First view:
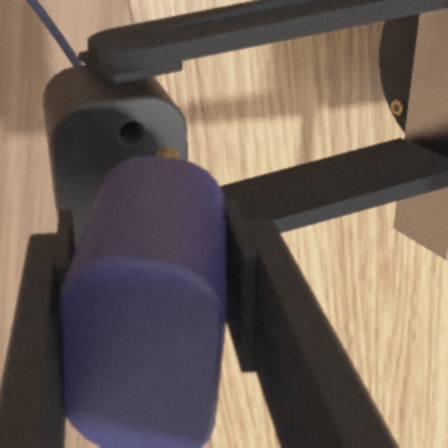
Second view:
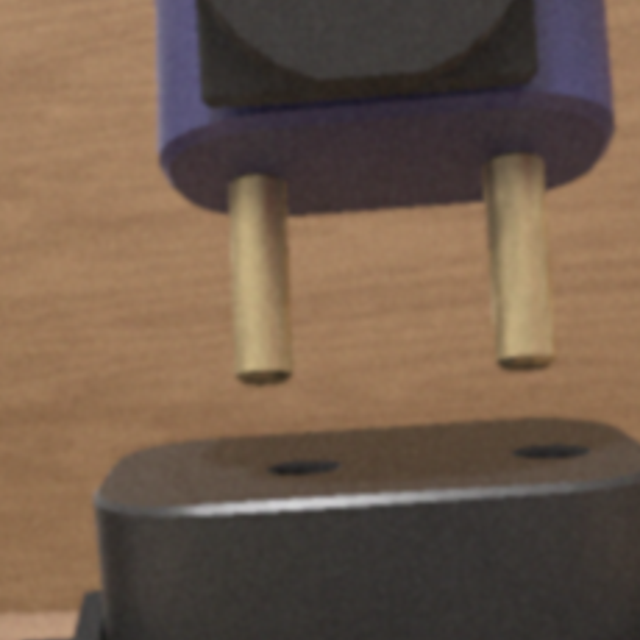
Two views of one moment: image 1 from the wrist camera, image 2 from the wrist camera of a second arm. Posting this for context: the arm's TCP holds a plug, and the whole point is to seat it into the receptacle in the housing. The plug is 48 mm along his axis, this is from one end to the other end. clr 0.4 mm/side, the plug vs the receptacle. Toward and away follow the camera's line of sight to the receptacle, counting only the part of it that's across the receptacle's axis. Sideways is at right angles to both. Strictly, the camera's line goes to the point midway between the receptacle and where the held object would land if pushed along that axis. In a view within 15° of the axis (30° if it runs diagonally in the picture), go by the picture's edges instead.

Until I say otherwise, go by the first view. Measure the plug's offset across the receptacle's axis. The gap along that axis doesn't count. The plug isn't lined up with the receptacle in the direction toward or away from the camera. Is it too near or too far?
Too far
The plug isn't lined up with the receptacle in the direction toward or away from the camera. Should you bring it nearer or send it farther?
Nearer
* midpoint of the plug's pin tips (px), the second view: (393, 374)
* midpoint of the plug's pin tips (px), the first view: (165, 199)
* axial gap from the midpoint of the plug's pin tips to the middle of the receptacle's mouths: 7.4 mm
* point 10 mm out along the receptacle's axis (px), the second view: (419, 331)
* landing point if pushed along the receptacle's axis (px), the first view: (157, 182)
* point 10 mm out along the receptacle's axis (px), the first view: (144, 197)
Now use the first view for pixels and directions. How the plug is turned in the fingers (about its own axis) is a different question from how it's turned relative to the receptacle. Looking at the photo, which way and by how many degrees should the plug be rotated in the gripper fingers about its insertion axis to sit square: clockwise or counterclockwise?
counterclockwise, 5.1°
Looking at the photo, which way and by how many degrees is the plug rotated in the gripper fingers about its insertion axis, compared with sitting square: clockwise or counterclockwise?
clockwise, 5.1°
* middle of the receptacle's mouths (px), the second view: (426, 459)
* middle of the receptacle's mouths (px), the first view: (134, 174)
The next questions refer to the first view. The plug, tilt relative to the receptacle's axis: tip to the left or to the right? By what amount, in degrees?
16.6 degrees right
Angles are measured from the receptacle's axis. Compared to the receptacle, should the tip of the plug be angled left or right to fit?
Left.
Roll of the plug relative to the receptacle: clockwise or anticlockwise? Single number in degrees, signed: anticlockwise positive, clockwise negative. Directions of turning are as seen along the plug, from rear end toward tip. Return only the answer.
-5.0
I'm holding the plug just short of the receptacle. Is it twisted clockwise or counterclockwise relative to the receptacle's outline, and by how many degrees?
Clockwise, 5.0 degrees.
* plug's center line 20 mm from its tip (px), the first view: (156, 253)
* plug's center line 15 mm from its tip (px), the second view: (383, 178)
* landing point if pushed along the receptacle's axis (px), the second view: (398, 474)
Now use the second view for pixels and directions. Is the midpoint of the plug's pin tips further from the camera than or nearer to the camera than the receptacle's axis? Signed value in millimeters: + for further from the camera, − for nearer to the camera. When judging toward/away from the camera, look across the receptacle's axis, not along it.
-5.0
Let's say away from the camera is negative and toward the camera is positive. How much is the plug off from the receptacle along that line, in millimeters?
+5.0 mm
